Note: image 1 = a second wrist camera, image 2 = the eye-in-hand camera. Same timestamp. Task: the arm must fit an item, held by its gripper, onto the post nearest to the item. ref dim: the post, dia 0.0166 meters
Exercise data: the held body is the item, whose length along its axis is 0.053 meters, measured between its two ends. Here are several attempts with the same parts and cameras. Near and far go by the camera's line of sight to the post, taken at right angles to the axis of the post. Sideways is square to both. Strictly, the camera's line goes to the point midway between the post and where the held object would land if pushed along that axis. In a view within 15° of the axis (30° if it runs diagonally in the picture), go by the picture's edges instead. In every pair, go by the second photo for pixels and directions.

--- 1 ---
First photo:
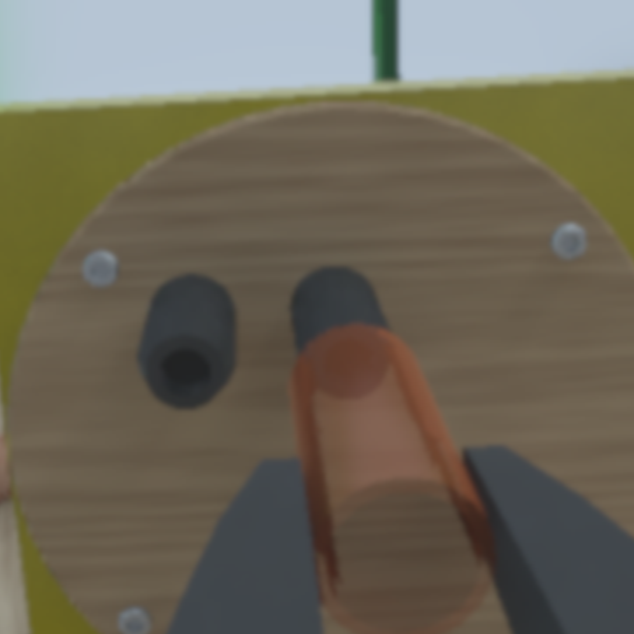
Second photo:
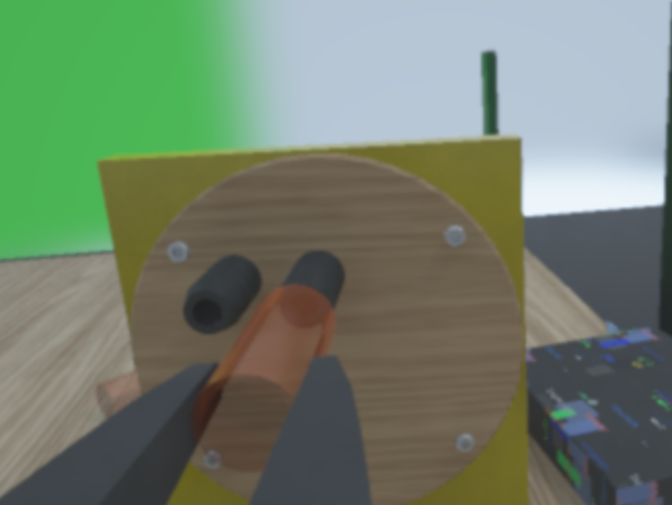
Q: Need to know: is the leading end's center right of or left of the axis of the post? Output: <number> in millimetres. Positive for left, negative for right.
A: 0.0
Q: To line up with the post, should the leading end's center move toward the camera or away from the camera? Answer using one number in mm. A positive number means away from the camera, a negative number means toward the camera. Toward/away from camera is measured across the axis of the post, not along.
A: 0.0
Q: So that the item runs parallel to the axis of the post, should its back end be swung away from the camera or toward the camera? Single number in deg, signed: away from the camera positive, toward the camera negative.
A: 0
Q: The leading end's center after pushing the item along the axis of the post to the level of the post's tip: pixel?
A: x=303, y=307

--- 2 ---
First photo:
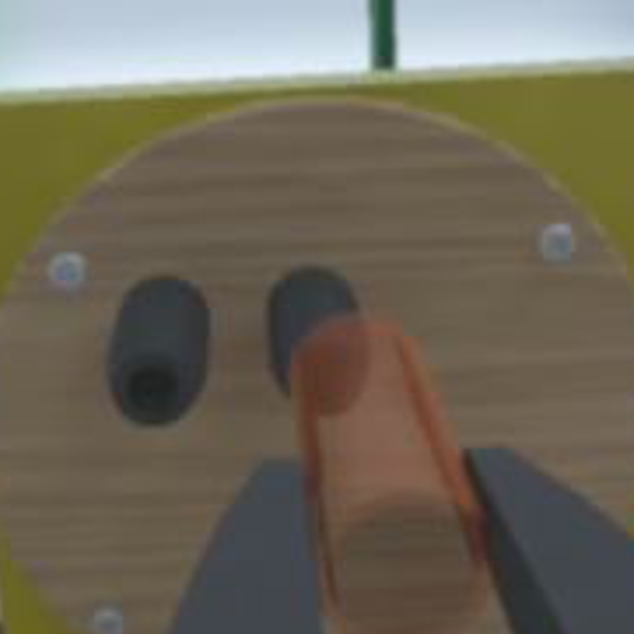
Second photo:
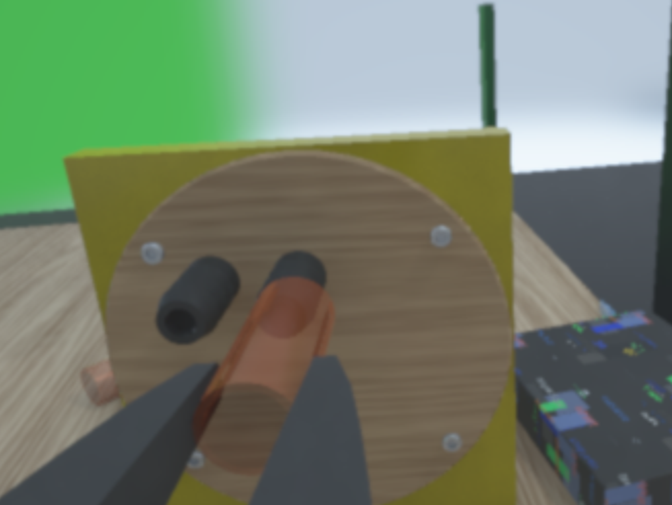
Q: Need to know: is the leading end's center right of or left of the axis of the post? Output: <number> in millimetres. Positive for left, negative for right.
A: -3.0
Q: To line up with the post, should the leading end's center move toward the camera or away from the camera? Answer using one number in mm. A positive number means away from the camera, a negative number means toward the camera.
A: 4.1
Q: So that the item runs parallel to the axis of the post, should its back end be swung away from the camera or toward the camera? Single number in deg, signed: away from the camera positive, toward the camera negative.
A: 0
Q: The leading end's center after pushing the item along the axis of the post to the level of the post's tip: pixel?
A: x=297, y=308

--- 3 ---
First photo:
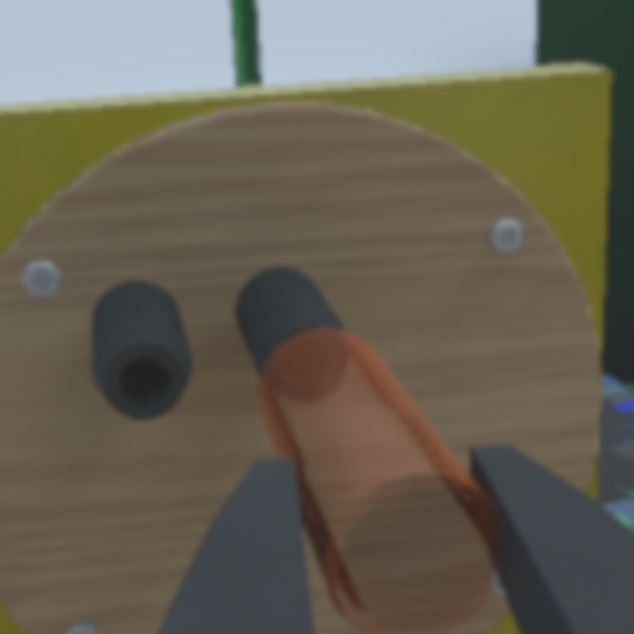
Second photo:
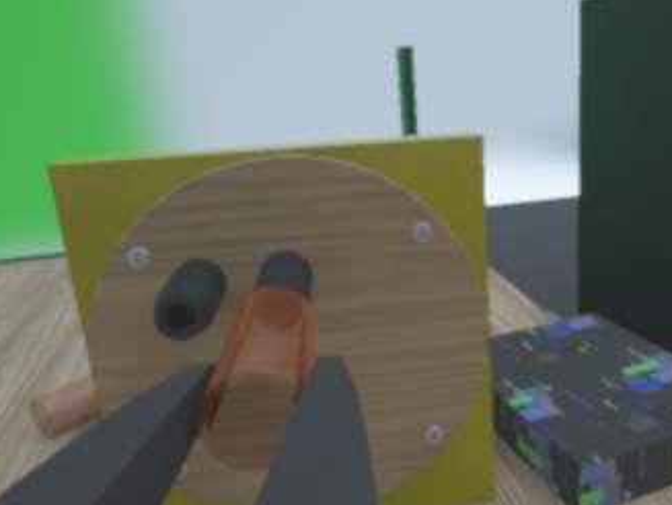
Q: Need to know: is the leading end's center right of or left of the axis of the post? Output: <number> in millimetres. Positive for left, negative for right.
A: 0.0
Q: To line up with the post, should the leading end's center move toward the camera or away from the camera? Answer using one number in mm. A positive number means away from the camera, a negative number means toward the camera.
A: -0.2
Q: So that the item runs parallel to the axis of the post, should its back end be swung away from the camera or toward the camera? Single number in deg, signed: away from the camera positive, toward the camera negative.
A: 1
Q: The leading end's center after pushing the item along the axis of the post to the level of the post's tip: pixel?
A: x=279, y=308
